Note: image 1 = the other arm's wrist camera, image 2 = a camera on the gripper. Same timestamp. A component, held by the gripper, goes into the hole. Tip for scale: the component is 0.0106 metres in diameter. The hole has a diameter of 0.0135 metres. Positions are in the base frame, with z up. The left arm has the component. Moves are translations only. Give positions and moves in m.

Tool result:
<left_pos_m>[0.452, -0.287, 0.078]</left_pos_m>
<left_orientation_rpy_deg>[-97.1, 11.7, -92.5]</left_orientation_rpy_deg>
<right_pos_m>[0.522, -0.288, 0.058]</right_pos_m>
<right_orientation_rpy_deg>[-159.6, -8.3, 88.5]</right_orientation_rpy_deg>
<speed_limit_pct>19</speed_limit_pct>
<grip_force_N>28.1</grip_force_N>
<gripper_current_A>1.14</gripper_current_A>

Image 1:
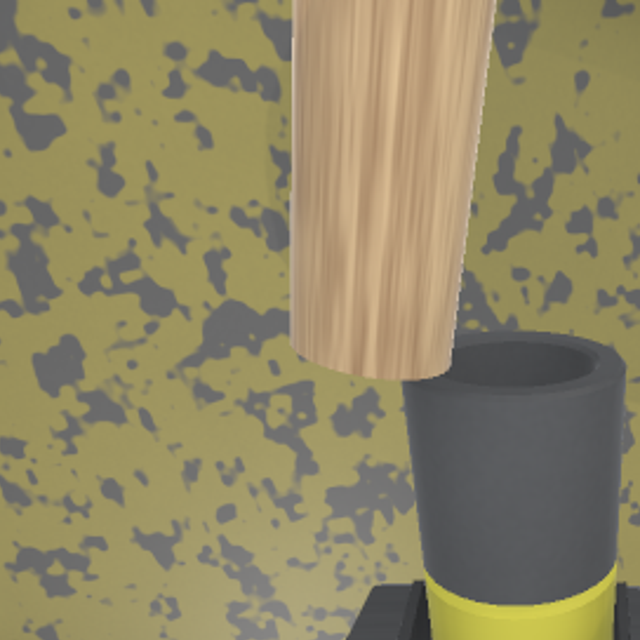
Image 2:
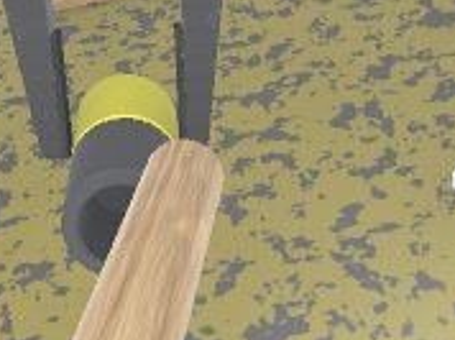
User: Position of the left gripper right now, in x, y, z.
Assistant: [0.452, -0.287, 0.078]
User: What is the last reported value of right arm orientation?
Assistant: [-159.6, -8.3, 88.5]
